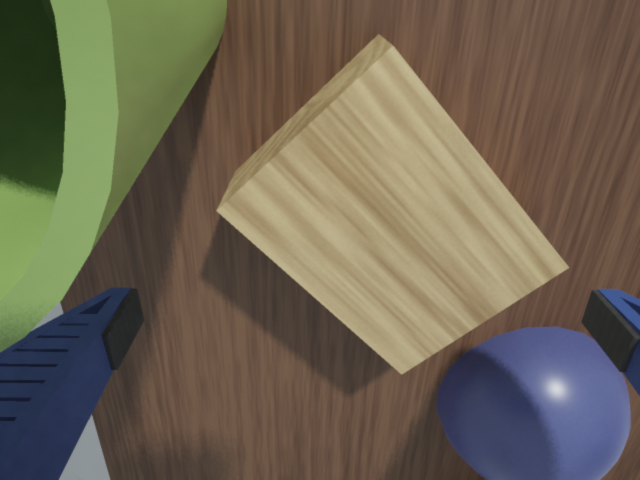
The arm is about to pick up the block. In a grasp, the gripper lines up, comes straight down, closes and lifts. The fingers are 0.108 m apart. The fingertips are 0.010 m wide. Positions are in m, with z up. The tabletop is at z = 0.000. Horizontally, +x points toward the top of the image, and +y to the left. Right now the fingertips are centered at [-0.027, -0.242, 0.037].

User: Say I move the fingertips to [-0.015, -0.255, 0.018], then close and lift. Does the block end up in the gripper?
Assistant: Yes.

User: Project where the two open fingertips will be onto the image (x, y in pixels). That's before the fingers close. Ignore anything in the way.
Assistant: [203, 223] and [609, 224]

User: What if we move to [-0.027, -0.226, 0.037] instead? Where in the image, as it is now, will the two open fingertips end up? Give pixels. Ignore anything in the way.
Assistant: [73, 304] and [517, 305]

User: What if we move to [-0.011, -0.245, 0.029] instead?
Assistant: [149, 228] and [596, 229]
